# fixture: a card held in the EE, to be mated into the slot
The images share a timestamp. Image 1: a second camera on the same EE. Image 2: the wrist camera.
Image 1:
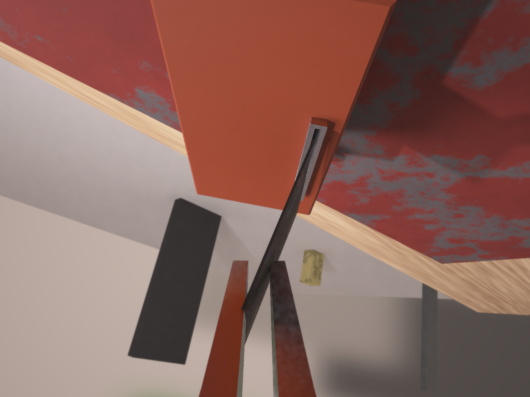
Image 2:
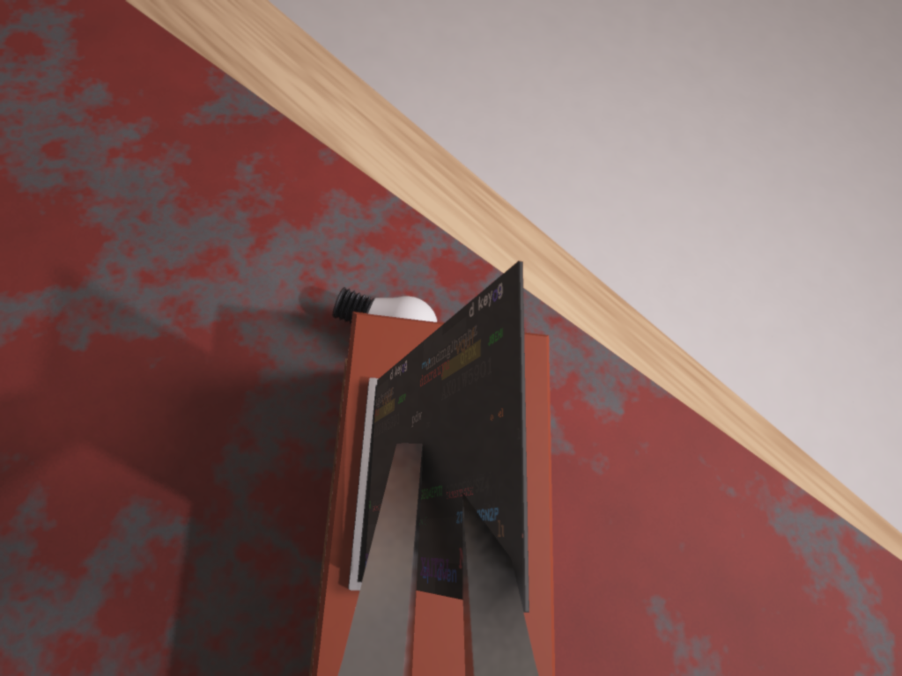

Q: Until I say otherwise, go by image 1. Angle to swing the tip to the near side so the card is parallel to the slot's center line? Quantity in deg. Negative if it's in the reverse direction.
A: 3

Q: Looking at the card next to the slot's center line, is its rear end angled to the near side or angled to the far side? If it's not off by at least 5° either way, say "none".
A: none

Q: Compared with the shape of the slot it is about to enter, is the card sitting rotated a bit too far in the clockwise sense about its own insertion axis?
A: No

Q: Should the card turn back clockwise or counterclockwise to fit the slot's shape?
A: clockwise
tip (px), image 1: [304, 180]
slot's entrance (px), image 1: [305, 169]
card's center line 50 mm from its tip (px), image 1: [260, 288]
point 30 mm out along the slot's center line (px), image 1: [296, 232]
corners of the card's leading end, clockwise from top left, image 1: [312, 141], [314, 142], [298, 209], [296, 208]
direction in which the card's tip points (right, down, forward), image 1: [0.37, -0.80, 0.48]
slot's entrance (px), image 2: [371, 477]
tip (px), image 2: [372, 474]
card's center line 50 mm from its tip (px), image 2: [438, 451]
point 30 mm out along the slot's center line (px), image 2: [380, 458]
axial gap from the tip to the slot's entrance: 5.8 mm
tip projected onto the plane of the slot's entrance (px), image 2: [371, 477]
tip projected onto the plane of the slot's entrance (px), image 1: [305, 169]
